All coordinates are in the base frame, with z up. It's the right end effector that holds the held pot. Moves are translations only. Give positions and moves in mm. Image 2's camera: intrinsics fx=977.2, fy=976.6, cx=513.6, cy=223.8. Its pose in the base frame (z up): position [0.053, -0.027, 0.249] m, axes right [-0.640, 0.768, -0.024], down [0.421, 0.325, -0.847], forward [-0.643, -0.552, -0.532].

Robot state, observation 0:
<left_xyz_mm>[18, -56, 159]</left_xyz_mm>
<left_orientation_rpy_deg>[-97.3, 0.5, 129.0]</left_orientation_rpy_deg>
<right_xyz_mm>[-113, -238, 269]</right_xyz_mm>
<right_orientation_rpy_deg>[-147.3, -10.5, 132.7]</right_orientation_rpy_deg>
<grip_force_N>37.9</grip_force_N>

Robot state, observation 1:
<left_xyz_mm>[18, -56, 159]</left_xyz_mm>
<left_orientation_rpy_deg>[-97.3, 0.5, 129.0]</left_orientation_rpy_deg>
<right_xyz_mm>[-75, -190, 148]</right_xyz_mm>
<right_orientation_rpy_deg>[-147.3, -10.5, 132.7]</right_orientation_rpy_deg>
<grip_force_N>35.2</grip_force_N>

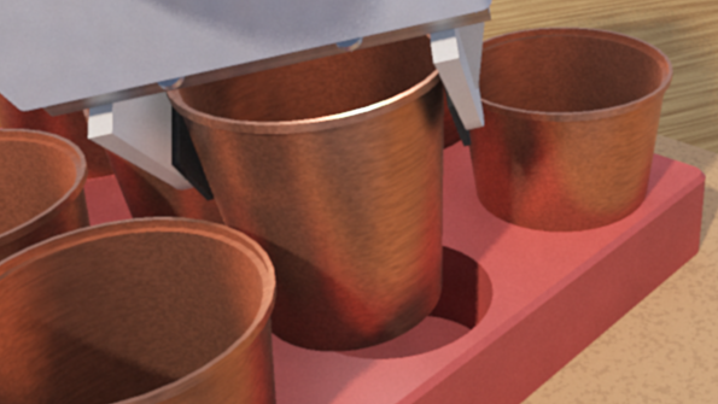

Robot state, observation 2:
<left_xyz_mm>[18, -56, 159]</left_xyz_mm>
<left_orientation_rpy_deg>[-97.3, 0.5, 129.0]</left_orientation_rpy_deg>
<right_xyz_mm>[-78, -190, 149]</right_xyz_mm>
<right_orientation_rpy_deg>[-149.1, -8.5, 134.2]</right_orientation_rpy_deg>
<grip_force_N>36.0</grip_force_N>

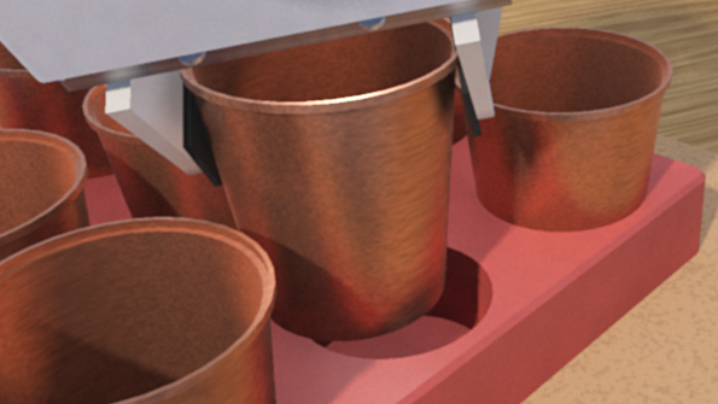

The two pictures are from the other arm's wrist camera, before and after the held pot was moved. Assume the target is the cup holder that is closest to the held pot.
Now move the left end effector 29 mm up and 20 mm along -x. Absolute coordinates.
[-2, -56, 188]
